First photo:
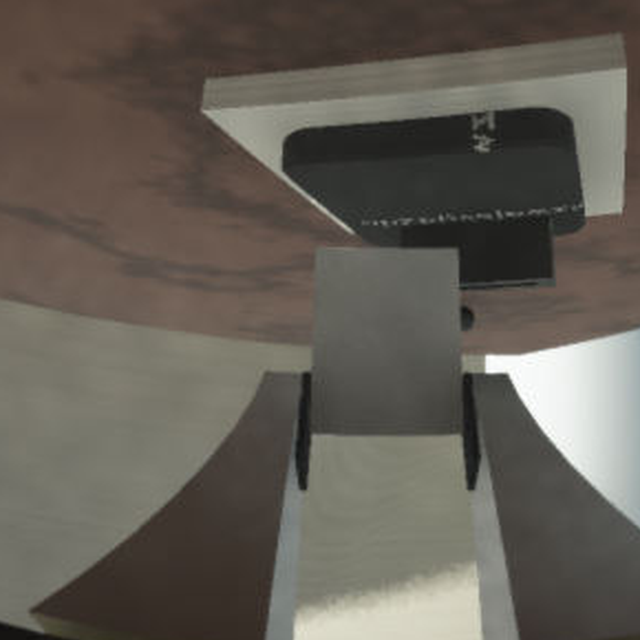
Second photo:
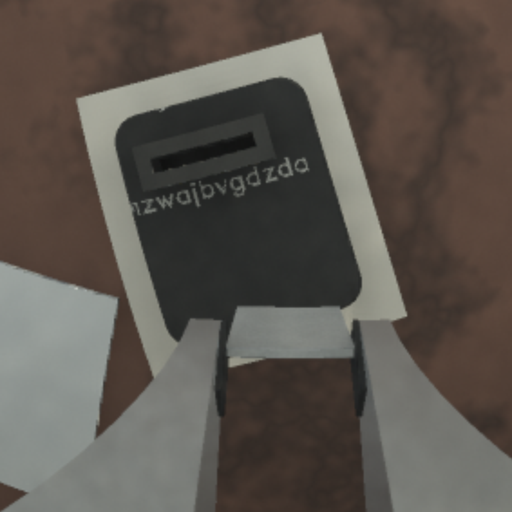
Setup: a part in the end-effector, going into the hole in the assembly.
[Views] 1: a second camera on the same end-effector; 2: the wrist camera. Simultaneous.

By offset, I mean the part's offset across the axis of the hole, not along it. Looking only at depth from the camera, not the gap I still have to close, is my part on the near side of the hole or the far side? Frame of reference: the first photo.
It's on the near side.

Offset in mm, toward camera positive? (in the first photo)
39 mm

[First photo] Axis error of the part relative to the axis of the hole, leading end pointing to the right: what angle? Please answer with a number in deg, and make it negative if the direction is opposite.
-1.3

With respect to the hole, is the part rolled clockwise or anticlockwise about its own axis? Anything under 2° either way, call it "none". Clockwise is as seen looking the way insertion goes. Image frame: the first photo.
clockwise

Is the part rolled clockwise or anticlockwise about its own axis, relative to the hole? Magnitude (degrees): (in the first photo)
16.6° clockwise

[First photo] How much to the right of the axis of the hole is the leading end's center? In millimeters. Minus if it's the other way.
-18

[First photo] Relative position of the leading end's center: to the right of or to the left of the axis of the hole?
left
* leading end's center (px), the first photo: [386, 249]
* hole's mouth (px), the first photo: [478, 287]
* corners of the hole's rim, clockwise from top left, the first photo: [420, 288], [536, 282], [537, 284], [424, 291]
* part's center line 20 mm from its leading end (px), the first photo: [386, 364]
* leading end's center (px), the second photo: [288, 311]
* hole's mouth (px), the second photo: [202, 153]
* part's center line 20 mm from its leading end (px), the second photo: [289, 335]
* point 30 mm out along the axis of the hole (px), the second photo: [186, 148]
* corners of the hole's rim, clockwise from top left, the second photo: [150, 158], [252, 132], [256, 146], [154, 173]
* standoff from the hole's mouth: 0 mm
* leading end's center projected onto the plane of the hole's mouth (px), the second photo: [288, 310]
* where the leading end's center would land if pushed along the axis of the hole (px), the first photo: [387, 247]
